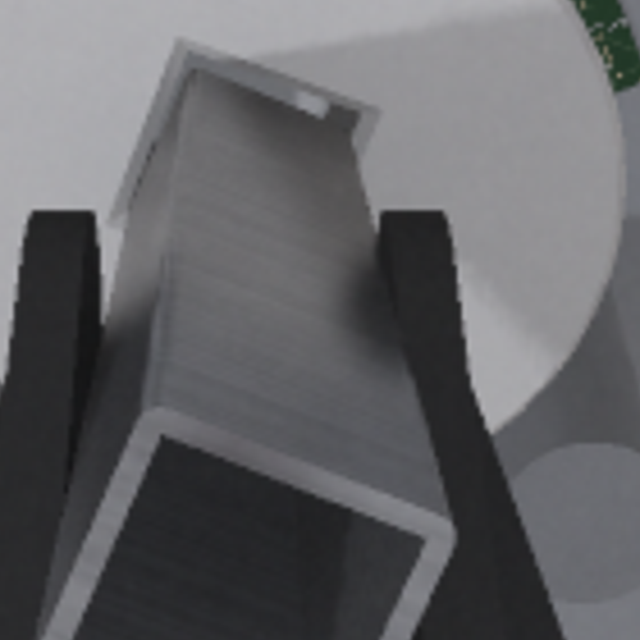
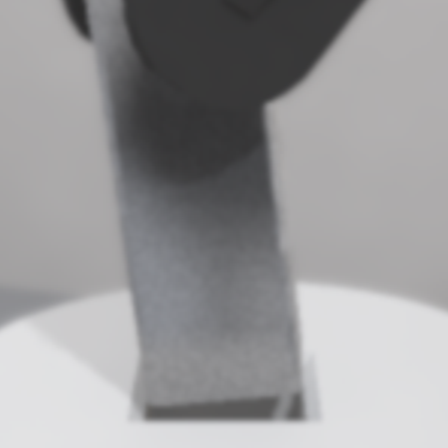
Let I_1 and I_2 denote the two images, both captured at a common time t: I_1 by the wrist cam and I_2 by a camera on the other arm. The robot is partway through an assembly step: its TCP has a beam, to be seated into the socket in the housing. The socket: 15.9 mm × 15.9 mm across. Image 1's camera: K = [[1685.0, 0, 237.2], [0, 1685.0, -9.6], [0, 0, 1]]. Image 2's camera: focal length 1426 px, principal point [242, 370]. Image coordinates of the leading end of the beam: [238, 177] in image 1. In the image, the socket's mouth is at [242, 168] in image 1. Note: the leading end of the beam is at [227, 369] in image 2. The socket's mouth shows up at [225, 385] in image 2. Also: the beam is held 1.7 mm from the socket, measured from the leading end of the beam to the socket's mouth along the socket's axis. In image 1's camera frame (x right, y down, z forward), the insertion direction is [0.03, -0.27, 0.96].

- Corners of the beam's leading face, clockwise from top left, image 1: [190, 64], [354, 131], [285, 288], [123, 222]
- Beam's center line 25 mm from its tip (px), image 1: [238, 275]
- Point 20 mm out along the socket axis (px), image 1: [235, 268]
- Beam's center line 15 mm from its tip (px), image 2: [209, 225]
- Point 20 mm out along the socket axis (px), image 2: [224, 190]
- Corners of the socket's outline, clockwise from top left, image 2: [151, 356], [301, 356], [308, 417], [141, 417]
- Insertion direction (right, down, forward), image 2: [0.00, 0.93, 0.37]
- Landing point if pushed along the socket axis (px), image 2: [227, 385]
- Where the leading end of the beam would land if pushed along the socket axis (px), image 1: [239, 169]
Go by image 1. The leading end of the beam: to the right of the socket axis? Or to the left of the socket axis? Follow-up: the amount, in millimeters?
0.2 mm left
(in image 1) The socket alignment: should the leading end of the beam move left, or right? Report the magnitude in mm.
0.2 mm right
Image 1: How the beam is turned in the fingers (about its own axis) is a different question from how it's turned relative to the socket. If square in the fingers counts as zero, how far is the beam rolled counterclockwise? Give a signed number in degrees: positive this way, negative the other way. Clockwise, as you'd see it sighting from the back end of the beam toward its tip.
-23
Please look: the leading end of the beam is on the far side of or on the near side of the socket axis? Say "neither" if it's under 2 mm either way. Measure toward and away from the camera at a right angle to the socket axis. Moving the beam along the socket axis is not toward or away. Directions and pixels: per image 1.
neither
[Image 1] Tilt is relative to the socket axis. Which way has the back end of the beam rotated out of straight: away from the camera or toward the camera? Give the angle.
Toward the camera, 6°
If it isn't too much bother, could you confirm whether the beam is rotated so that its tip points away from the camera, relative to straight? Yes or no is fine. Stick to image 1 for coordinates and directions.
Yes
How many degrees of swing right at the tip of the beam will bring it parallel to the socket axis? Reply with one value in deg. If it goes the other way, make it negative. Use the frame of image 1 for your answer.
1
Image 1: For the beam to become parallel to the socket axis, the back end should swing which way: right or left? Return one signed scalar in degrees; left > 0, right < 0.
1
